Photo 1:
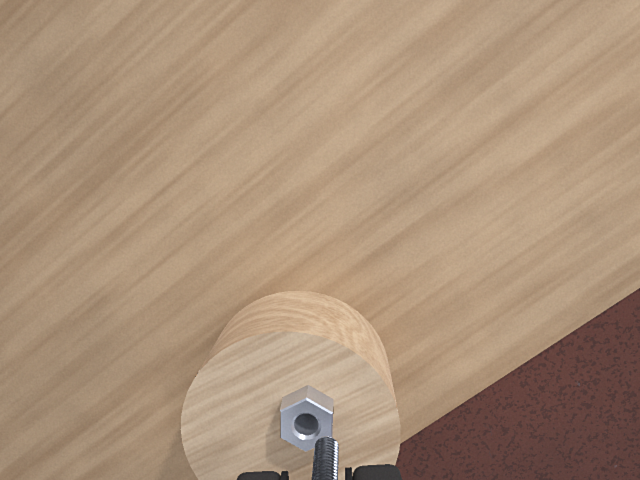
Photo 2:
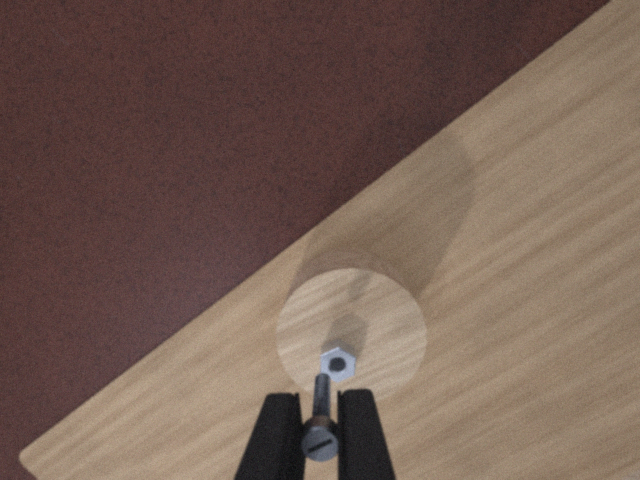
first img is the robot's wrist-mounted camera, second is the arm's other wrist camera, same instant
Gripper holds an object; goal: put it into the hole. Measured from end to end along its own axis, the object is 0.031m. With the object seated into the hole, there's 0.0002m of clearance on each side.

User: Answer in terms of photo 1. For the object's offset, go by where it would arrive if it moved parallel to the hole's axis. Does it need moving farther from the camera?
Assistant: Yes.
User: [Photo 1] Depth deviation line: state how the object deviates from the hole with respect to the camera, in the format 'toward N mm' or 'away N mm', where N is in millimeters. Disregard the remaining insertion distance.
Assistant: toward 1 mm
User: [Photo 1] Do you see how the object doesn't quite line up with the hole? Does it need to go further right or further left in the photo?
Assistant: It needs to go further left.
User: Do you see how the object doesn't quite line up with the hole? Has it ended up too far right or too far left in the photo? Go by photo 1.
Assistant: It's ended up too far right.
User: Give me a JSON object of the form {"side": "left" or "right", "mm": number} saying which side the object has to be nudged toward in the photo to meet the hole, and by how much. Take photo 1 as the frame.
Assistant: {"side": "left", "mm": 6}
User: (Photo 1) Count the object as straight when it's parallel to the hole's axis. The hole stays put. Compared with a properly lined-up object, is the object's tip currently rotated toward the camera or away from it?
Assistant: The tip is rotated 3° toward the camera.
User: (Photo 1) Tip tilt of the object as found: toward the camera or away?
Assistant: As found, the tip is tilted 3° toward the camera.
